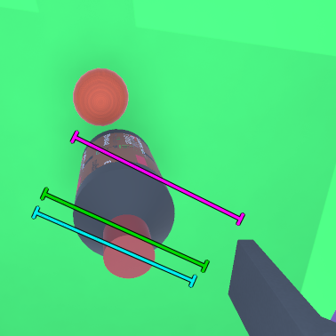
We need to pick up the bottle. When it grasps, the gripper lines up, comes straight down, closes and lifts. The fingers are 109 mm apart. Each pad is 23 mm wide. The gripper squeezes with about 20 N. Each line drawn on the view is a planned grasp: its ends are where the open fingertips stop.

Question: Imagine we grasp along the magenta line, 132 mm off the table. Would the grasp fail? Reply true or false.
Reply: true
